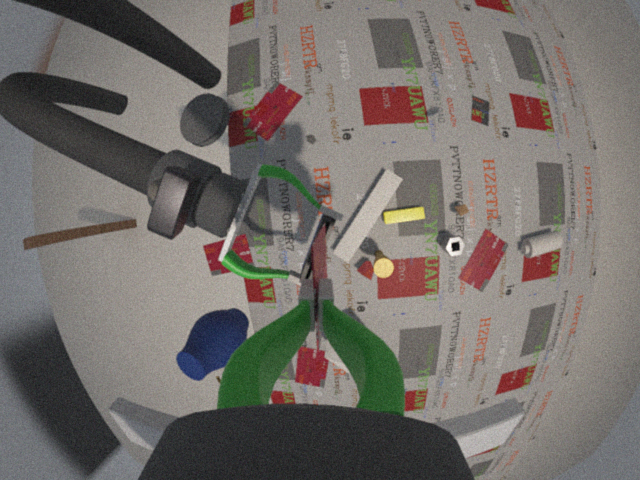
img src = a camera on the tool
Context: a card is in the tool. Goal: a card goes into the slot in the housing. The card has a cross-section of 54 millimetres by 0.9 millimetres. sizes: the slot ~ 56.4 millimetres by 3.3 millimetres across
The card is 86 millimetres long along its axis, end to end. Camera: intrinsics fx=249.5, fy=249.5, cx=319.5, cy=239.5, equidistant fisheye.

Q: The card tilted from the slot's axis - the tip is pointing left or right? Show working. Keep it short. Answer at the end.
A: Tip at (326, 258)
50 mm back along its center line: (321, 279)
If it were straight, that would be at (329, 277)
The difference has a component of 8.0 px left
At about 1.71 px/mm, that's 8.0 / 1.71 = 4.7 mm
Its tail end leans asin(4.7 / 50) = 5° that way, so its tip points right
Answer: right

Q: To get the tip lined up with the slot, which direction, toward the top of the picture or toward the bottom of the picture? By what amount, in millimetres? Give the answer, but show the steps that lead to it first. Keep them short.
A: Tip at (326, 258), slot at (317, 252)
Gap along the axis ≈ 24.2 mm
Pushed straight in, it lands at (324, 251)
Its miss has a component of 0.1 px toward the top of the picture
Scale that way ≈ 1.12 px/mm
Offset = 0.1 / 1.12 = 0.1 mm
Answer: down, 0.1 mm

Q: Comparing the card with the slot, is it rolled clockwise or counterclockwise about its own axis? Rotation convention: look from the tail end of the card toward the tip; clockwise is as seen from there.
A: counterclockwise

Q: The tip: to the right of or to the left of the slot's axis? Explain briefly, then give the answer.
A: Tip at (326, 258), slot at (317, 252)
Gap along the axis ≈ 24.2 mm
Pushed straight in, it lands at (324, 251)
Its miss has a component of 7.8 px right
Scale that way ≈ 1.15 px/mm
Offset = 7.8 / 1.15 = 6.8 mm
Answer: right

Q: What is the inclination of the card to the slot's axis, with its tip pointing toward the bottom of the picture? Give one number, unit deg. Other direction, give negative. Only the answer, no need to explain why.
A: -1

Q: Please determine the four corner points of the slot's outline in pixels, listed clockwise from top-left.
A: (327, 221), (330, 222), (307, 281), (304, 280)

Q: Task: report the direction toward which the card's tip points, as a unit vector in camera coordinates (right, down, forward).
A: [0.08, -0.17, 0.98]

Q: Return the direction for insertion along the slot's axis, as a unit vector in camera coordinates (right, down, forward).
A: [-0.01, -0.16, 0.99]

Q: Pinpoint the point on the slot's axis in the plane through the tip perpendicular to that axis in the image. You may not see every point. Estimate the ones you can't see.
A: (317, 258)
